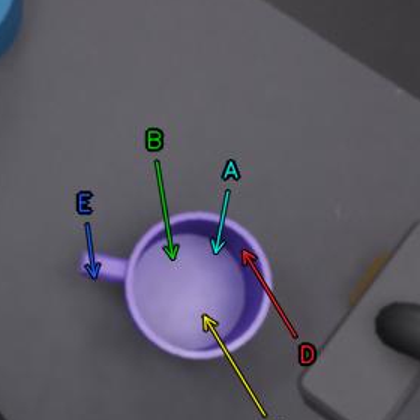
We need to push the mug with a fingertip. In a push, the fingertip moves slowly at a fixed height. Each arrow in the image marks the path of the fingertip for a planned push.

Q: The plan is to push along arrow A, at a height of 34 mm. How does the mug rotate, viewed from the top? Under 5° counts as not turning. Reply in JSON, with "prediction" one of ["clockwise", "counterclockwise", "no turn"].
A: {"prediction": "clockwise"}
